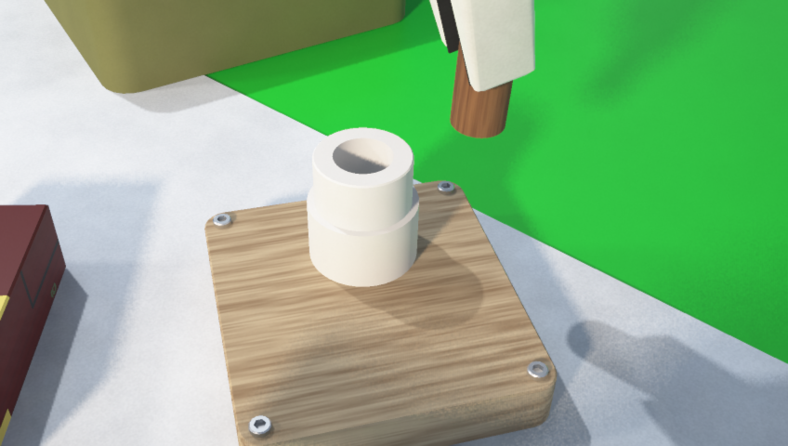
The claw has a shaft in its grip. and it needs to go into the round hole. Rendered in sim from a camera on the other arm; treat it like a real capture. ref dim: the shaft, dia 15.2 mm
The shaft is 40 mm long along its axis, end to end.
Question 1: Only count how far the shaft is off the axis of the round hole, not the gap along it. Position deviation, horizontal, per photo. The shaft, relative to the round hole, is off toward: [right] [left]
Right
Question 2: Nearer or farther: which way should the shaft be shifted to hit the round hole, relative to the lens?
Nearer
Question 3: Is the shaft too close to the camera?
No.
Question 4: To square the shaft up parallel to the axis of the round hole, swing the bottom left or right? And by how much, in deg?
2 degrees right
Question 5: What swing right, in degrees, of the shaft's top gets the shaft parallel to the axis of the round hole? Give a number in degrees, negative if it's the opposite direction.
-2
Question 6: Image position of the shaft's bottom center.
[477, 121]
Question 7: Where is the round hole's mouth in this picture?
[363, 155]
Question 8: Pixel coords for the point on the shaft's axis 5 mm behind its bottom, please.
[479, 106]
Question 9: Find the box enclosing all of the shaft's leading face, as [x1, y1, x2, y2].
[450, 106, 505, 138]
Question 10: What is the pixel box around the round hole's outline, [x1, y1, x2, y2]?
[332, 138, 393, 174]
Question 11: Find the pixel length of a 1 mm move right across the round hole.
3.7
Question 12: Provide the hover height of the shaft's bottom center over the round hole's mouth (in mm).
6.4
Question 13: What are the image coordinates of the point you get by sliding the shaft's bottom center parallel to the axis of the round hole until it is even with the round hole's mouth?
[475, 141]
